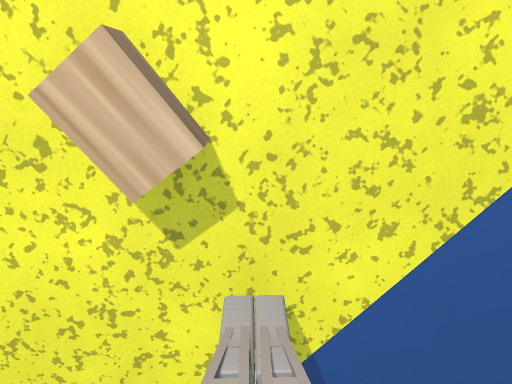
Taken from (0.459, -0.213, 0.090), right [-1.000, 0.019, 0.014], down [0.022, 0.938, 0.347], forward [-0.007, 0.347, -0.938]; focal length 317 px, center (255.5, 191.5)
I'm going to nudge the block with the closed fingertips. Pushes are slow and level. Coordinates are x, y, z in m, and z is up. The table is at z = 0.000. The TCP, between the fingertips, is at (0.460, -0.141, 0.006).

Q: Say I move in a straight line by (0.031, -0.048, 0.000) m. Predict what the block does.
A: It slides, and turns clockwise by about 25° (seen from above).
